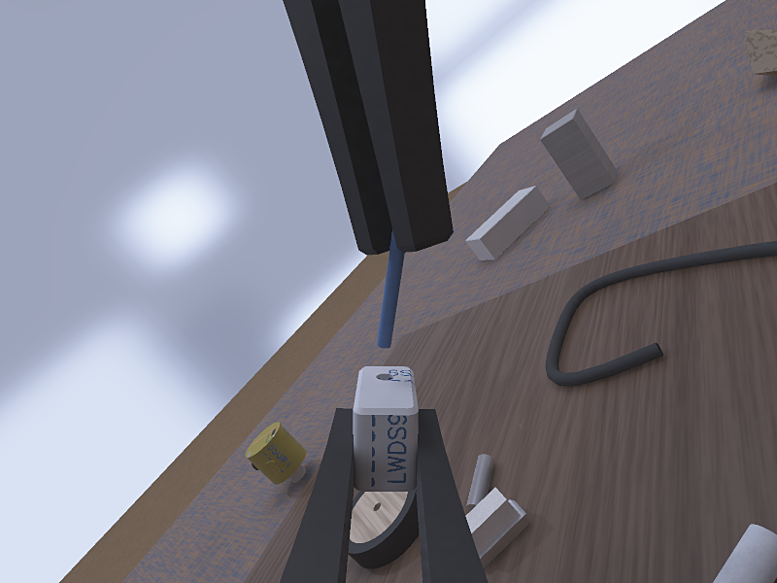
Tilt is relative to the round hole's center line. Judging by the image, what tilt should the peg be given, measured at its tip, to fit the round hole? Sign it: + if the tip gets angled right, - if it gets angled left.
6.9°
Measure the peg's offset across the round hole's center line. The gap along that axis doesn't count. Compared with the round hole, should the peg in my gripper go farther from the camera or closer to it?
It should go farther from the camera.
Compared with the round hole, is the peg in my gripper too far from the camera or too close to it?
It's too close to the camera.
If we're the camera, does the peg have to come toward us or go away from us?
away from us
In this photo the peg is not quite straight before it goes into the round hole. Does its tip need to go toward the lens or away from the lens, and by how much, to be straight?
Toward the lens, 9.1°
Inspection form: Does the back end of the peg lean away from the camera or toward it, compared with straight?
The back end leans 9.1° toward the camera.
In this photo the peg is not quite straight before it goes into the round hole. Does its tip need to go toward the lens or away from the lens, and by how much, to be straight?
Toward the lens, 9.1°
